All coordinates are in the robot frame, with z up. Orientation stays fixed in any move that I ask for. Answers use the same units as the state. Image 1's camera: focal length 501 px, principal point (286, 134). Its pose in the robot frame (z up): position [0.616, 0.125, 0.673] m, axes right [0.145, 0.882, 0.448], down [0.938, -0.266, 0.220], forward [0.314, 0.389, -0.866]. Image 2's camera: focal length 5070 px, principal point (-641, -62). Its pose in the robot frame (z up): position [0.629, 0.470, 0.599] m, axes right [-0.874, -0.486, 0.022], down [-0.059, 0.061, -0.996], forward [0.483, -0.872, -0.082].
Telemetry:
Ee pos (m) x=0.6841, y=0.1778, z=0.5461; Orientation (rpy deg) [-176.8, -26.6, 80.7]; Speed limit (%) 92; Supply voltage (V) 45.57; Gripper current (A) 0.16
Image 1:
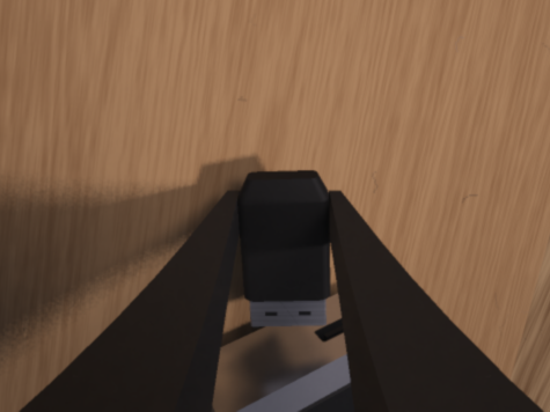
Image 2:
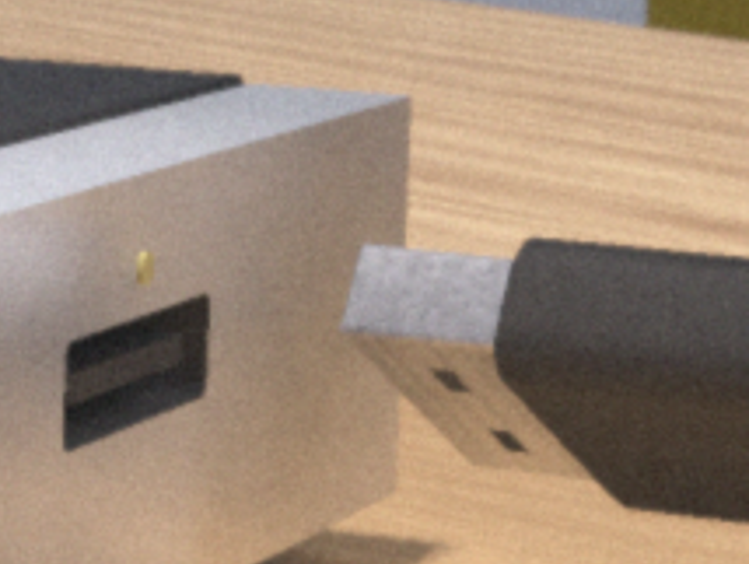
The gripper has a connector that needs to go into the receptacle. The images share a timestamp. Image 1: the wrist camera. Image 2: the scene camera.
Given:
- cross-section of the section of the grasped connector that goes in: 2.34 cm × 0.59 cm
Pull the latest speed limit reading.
92%

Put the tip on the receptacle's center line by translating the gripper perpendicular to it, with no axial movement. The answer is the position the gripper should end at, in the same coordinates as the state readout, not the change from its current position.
x=0.6841, y=0.1985, z=0.5471
